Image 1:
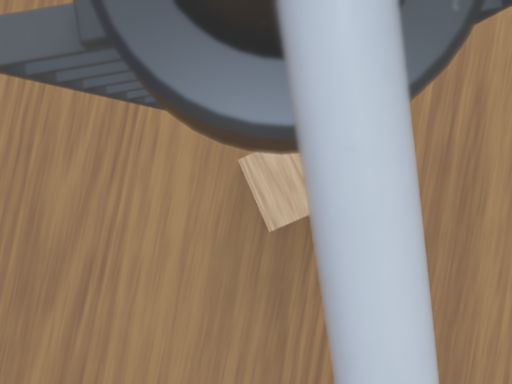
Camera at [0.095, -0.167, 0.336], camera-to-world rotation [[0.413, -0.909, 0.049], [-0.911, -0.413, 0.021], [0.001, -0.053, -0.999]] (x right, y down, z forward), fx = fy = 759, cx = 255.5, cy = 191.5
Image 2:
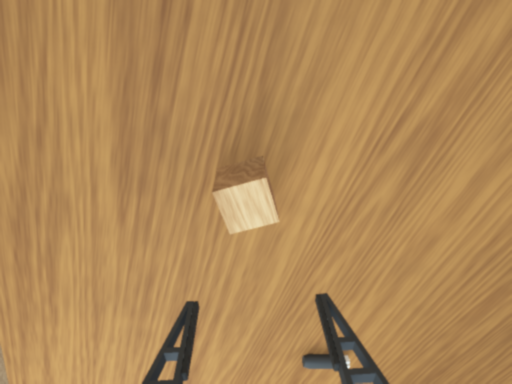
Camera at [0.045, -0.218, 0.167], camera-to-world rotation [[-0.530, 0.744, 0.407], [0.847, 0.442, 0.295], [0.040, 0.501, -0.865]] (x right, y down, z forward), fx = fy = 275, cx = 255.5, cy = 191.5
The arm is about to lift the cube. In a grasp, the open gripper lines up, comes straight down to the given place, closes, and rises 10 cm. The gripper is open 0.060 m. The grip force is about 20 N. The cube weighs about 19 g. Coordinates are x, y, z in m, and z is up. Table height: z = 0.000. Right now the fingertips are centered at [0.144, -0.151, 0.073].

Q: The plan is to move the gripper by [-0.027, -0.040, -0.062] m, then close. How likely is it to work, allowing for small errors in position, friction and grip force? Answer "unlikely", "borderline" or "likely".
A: unlikely
